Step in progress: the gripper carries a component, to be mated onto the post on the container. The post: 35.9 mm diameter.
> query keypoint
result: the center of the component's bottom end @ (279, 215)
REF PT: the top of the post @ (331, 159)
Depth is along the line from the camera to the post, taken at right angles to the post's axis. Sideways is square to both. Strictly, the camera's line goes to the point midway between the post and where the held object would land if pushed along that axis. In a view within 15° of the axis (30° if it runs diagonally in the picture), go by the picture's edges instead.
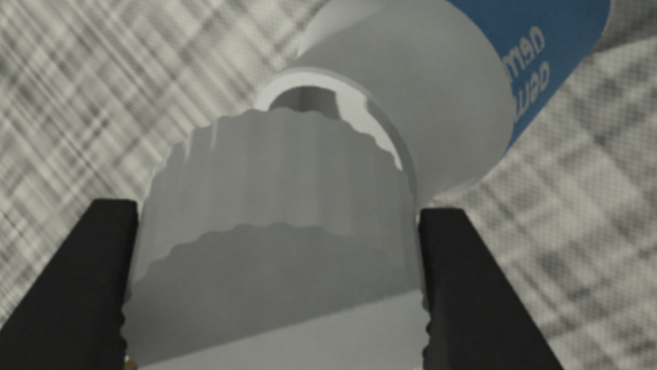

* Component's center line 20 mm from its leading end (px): (276, 310)
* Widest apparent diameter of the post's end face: 195 px
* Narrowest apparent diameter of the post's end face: 131 px
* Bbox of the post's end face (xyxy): [252, 72, 416, 240]
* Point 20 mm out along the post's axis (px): (264, 222)
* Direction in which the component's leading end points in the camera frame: [0.00, -0.57, 0.82]
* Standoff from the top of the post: 19.1 mm
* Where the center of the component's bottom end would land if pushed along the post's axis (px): (342, 155)
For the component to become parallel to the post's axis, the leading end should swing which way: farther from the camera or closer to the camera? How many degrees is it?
Closer, 19°
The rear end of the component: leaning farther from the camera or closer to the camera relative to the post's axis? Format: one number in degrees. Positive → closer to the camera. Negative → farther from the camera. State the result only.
19
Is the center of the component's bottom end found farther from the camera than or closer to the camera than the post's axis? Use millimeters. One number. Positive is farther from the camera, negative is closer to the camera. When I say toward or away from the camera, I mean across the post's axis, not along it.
-2.9
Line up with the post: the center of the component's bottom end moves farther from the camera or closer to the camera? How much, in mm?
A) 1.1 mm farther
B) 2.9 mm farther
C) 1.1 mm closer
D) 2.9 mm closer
B
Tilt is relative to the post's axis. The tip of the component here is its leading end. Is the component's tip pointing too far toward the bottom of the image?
No
